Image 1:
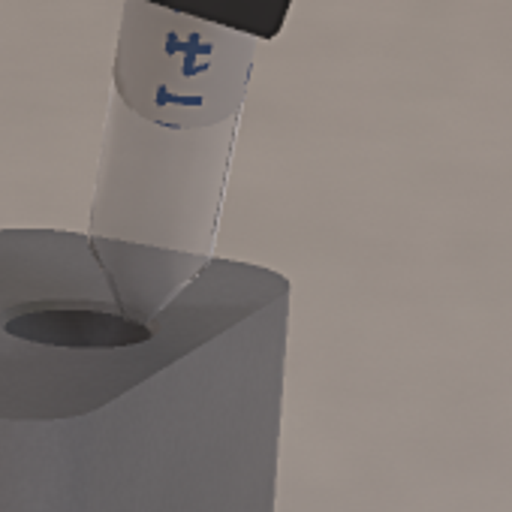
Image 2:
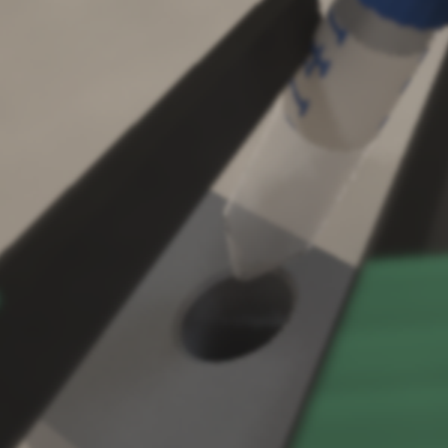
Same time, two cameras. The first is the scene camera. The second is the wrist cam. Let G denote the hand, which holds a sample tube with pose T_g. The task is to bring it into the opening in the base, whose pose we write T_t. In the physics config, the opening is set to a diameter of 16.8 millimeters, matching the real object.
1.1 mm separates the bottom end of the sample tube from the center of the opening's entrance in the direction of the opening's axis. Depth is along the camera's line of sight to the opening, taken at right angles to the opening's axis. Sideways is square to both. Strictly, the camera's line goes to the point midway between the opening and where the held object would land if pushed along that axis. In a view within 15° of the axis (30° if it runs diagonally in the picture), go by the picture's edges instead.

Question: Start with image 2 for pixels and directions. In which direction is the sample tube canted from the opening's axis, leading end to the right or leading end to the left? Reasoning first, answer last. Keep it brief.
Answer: Leading end at x=244, y=270
50 mm back along its center line: x=363, y=57
If it were straight, that would be at x=148, y=21
The difference has a component of 181.5 px to the right
At about 7.91 px/mm, that's 181.5 / 7.91 = 22.9 mm
Its rear end leans asin(22.9 / 50) = 27° that way, so its leading end points to the left
Final answer: left
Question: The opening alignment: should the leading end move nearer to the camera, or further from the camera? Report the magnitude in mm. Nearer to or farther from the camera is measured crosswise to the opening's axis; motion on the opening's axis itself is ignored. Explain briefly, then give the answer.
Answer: Image 2: leading end at x=244, y=270, opening at x=236, y=310
Image 1: leading end at x=136, y=313, opening at x=78, y=323
Let g be the gap along the axis, d the offset away from image 2's camera, and s the offset to the right in image 2
s ≈ 3.2 mm
In image 2 it looks 5.0 mm out along the axis: 0.69 g + 0.72 d - 0.01 s = 5.0
In image 1 it looks 1.5 mm out along the axis: 0.96 g + 0.19 d - 0.22 s = 1.5
Solving: g = 1.1 mm, d = 5.9 mm
Final answer: nearer, 5.9 mm
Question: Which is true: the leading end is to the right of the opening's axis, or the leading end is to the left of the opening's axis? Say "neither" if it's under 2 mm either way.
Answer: right
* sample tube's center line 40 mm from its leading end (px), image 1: x=181, y=69
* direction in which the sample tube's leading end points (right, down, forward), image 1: [-0.08, 0.54, 0.84]
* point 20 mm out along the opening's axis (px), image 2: x=199, y=221
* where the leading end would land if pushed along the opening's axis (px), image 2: x=246, y=275
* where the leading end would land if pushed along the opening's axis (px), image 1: x=136, y=322
